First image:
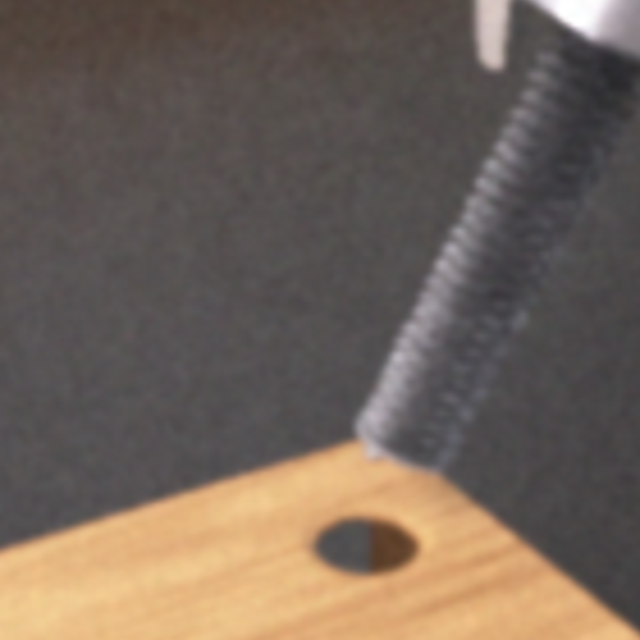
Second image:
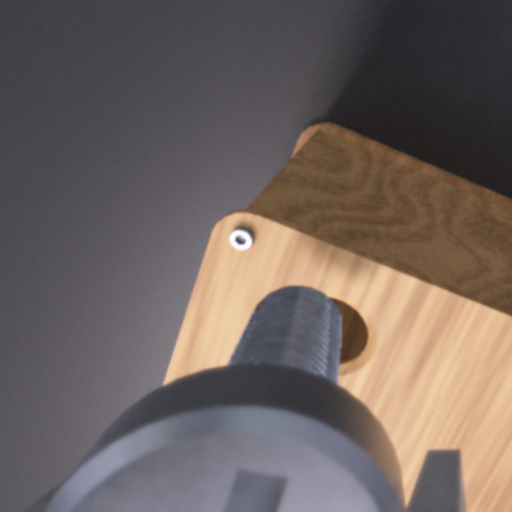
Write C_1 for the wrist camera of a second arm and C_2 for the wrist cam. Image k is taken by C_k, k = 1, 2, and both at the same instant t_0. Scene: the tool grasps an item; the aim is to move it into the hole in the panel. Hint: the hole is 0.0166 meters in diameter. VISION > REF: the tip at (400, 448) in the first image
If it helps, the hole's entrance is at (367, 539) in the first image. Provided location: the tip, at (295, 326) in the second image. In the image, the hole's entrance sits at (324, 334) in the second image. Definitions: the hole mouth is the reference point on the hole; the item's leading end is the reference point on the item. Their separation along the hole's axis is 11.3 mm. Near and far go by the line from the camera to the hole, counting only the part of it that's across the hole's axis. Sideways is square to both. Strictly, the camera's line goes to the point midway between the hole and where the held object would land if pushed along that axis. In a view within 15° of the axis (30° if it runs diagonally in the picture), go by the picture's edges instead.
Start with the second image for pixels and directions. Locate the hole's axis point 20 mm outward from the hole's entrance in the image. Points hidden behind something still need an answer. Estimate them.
(288, 404)
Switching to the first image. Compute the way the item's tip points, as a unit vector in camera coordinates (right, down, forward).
[-0.40, 0.80, 0.45]
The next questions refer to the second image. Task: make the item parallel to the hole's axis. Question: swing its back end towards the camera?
no
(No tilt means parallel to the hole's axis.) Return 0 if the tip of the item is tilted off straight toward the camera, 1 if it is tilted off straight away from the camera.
1
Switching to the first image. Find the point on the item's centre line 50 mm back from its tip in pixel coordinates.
(557, 144)
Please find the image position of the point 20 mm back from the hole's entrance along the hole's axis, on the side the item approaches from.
(368, 426)
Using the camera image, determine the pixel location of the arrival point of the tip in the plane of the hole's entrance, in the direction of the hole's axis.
(398, 509)
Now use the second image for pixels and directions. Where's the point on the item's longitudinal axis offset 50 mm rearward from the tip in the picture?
(262, 448)
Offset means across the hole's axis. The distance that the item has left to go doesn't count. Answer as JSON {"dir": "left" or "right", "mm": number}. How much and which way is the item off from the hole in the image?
{"dir": "left", "mm": 5.3}
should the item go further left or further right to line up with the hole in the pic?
further right
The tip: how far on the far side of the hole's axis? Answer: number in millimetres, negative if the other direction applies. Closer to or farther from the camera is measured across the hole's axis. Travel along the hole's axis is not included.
-8.3
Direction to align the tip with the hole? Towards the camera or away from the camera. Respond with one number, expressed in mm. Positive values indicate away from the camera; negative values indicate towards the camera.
8.3
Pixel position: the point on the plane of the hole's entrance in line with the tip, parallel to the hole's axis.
(316, 292)
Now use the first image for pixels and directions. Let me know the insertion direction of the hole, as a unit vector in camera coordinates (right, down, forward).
[0.01, 0.81, 0.58]
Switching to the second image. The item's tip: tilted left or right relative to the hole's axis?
left
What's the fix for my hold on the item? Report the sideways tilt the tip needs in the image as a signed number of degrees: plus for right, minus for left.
5°
